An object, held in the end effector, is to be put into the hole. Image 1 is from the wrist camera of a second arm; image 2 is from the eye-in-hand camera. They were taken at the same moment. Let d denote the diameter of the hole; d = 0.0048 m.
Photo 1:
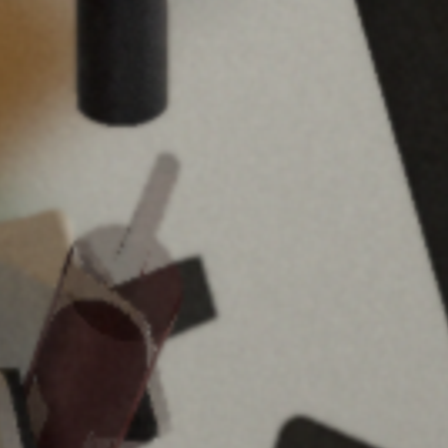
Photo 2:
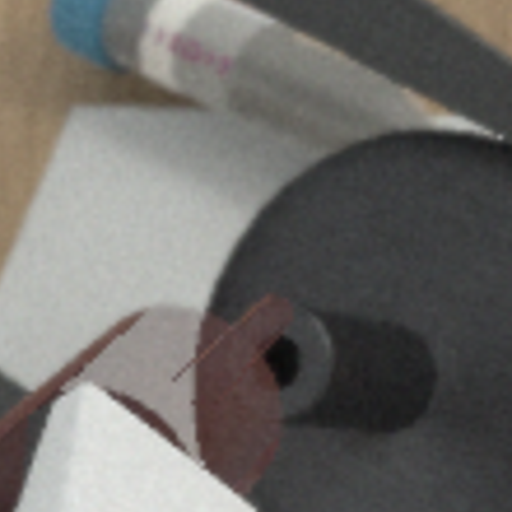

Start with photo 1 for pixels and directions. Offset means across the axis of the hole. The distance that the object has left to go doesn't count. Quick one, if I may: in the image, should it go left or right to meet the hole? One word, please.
left
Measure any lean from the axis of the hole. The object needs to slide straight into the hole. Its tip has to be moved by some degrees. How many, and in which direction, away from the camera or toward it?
22 degrees, away from the camera.
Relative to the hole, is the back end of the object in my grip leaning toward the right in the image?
No
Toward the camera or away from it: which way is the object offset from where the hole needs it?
Away
